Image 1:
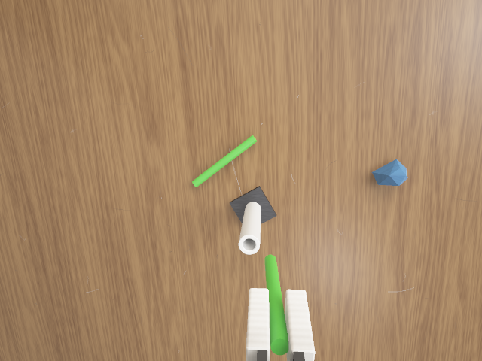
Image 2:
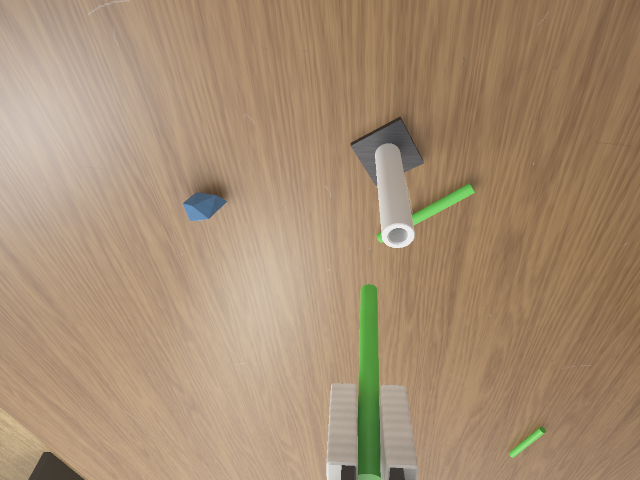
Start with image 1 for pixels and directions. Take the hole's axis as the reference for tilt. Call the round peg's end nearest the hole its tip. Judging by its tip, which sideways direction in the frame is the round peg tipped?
Left
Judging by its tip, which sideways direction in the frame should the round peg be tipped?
Right
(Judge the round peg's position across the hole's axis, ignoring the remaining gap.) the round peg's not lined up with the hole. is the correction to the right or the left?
to the left
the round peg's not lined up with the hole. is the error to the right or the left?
to the right
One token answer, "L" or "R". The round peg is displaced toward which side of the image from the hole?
R
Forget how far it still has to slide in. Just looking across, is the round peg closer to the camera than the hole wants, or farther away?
closer
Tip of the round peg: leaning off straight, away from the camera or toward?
Away
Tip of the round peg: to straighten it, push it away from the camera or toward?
Toward
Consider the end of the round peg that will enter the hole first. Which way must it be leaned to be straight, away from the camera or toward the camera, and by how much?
Toward the camera, 2°
